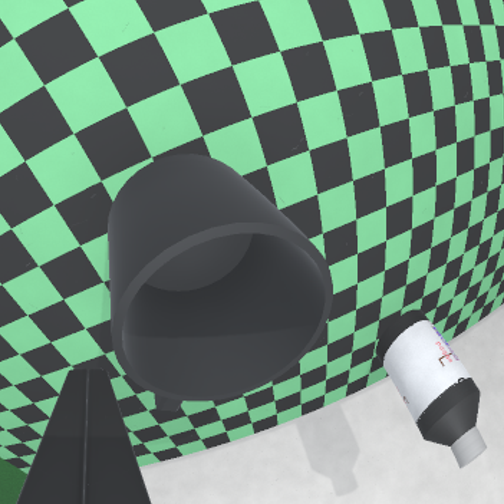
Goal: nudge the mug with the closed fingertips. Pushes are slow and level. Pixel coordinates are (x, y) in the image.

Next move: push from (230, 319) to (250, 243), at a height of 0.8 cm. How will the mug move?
It slides, and turns counterclockwise by about 35° (seen from above).
